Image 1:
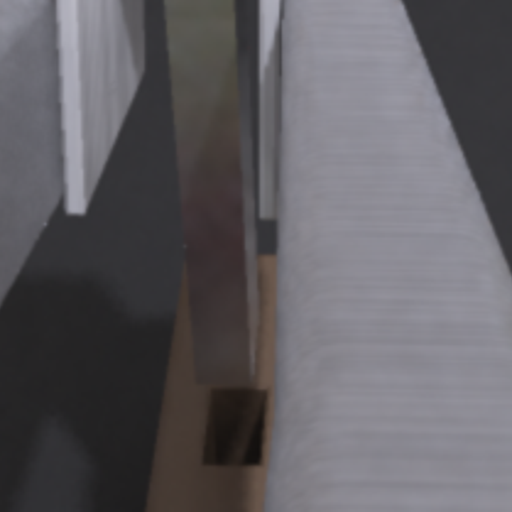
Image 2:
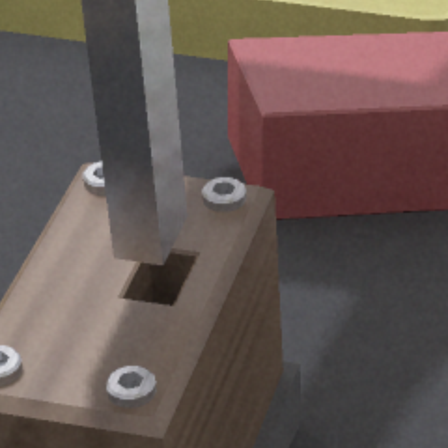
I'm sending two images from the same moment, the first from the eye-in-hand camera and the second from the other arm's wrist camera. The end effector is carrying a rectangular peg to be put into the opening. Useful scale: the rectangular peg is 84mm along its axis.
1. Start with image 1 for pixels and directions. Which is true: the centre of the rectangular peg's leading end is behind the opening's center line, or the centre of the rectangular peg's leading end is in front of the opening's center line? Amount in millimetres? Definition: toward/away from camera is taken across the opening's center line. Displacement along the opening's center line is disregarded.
3.6 mm behind

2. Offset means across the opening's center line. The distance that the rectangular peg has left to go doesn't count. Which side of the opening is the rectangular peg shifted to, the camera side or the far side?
The far side, 3.6 mm.

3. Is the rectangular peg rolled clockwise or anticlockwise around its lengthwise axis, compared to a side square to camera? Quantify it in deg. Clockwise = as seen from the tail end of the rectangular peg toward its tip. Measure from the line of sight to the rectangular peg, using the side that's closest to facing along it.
8.2° clockwise
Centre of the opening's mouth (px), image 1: (235, 423)
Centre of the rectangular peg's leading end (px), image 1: (228, 348)
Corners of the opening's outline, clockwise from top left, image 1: (210, 385), (267, 386), (260, 463), (201, 462)
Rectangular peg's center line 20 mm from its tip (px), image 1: (220, 226)
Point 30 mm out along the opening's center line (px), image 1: (224, 244)
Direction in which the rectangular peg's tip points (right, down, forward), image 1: [-0.01, 0.83, 0.56]
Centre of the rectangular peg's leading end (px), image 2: (151, 237)
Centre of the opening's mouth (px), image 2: (159, 274)
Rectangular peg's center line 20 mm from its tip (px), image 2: (136, 102)
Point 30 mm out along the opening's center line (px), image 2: (138, 77)
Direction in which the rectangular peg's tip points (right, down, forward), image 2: [0.00, 0.74, 0.67]
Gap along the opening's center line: 8.9 mm
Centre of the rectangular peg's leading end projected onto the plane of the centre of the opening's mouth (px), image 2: (157, 292)
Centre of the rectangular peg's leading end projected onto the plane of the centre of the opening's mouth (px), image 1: (231, 398)
